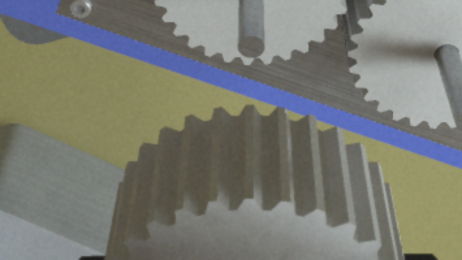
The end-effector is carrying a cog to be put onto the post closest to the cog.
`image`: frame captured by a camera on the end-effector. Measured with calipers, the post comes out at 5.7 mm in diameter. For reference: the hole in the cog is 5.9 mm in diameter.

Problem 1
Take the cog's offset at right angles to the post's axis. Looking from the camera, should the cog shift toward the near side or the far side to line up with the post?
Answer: Near side
